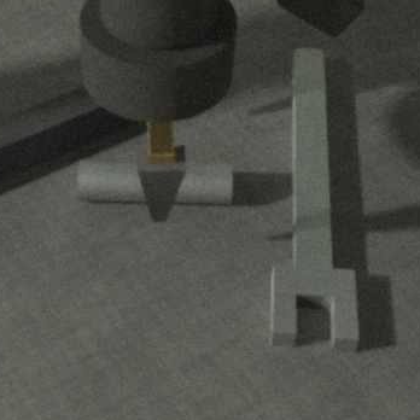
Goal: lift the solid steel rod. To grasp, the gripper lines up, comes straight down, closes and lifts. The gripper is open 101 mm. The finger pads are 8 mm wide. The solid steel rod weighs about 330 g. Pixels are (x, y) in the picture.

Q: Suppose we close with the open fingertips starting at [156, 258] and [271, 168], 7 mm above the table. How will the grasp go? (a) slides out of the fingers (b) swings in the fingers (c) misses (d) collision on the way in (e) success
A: a
